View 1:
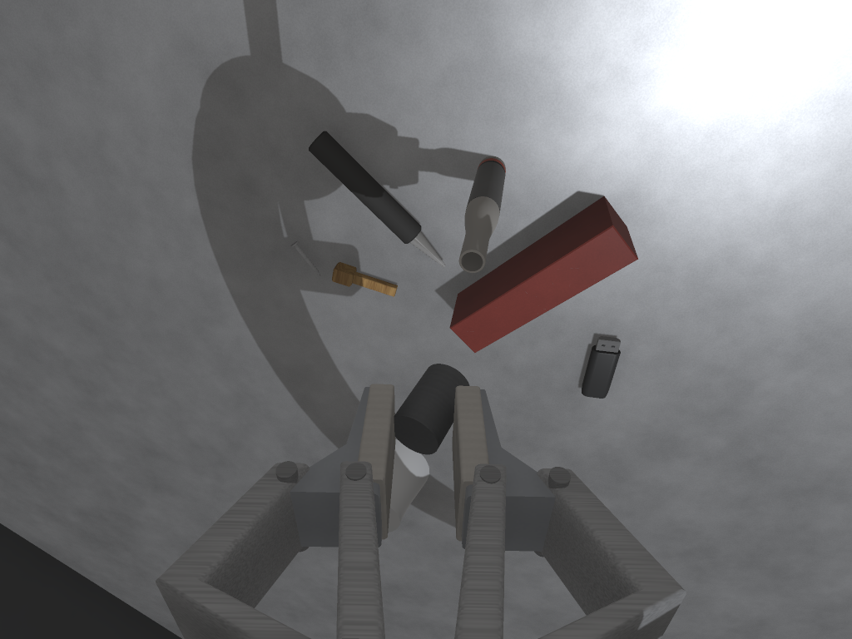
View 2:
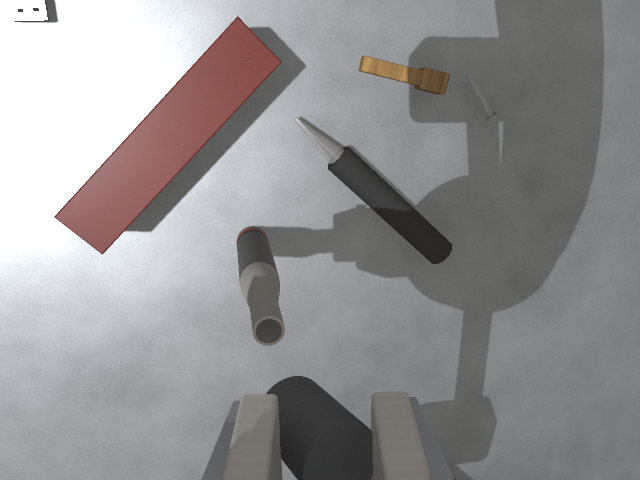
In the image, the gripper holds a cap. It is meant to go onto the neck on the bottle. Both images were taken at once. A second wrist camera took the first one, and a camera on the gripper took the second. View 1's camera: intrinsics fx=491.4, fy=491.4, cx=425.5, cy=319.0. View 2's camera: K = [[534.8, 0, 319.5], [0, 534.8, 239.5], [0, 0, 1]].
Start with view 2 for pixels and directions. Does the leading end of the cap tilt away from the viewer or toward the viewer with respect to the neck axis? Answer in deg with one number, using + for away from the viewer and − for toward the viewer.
3
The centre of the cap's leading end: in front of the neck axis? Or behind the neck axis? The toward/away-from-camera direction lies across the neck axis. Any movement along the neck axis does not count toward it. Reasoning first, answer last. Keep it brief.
View 2: leading end at [291, 409], neck at [268, 331]
View 1: leading end at [448, 381], neck at [472, 261]
Let g be the gap along the axis, d the offset away from view 2's camera, and s the offset to the right in view 2
s ≈ 1.7 mm
In view 2 it looks 16.8 mm out along the axis: 0.43 g + 0.9 d - 0.01 s = 16.8
In view 1 it looks 36.8 mm out along the axis: 0.49 g - 0.85 d + 0.21 s = 36.8
Solving: g = 58.4 mm, d = -9.2 mm
So: in front
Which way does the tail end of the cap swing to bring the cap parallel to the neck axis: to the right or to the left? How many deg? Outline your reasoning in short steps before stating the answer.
Leading end at [291, 409]
20 mm back along its center line: [337, 458]
If it were straight, that would be at [304, 475]
The difference has a component of 35.2 px to the right
At about 5.76 px/mm, that's 35.2 / 5.76 = 6.1 mm
Its tail end leans asin(6.1 / 20) = 18° that way, so its leading end points to the left
So: 18° left
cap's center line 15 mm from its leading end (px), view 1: [425, 417]
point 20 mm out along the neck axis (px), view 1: [466, 288]
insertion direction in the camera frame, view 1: [0.18, -0.57, 0.80]
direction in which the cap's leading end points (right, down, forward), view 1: [0.46, -0.59, 0.67]
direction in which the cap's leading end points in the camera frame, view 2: [-0.45, -0.14, 0.88]
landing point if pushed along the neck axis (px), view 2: [268, 303]
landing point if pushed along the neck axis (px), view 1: [469, 282]
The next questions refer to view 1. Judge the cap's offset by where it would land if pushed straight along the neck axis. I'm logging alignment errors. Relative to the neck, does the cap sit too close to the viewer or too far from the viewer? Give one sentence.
It sits too far from the viewer.
